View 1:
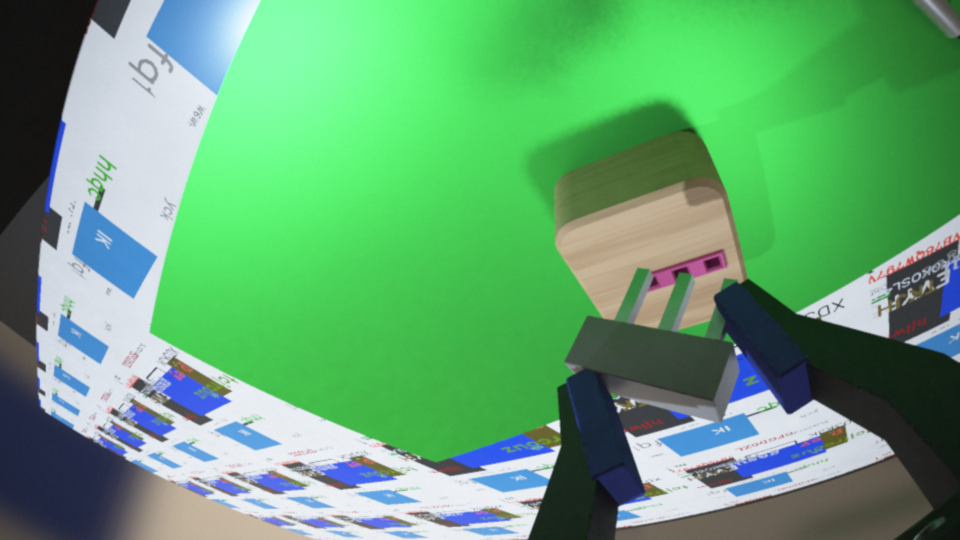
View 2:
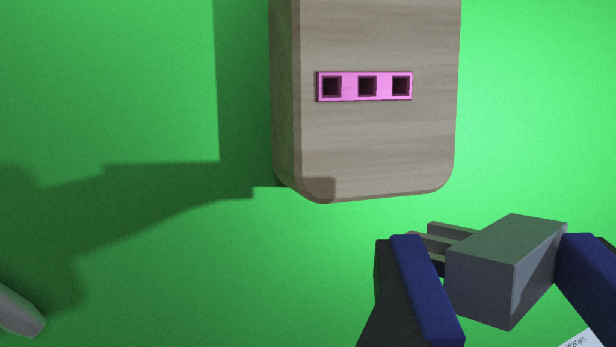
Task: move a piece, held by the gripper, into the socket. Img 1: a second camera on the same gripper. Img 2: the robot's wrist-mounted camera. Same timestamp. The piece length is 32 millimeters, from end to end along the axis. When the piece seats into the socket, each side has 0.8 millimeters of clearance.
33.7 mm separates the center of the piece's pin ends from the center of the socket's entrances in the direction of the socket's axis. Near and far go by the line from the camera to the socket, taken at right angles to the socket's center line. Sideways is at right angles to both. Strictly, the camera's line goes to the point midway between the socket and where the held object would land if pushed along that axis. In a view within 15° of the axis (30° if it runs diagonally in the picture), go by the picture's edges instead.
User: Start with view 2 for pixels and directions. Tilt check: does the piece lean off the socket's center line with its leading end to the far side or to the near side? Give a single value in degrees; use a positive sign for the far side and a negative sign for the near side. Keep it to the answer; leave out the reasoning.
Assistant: -28
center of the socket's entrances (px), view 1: (681, 274)
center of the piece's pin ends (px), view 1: (687, 277)
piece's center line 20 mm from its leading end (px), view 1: (660, 346)
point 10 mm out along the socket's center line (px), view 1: (686, 296)
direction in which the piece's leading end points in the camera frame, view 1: [0.49, -0.79, 0.38]
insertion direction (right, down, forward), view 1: [0.09, -0.74, 0.67]
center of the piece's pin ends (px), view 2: (407, 238)
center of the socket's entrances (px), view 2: (367, 86)
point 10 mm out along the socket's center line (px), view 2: (382, 86)
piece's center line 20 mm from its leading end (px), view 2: (484, 256)
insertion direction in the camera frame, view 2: [-0.34, -0.17, 0.93]
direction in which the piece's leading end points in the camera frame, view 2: [-0.75, -0.12, 0.66]
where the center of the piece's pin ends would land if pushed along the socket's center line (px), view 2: (352, 207)
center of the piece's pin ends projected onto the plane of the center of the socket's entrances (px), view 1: (664, 192)
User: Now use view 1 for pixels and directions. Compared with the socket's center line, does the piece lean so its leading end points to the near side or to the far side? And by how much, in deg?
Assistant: 2° to the near side
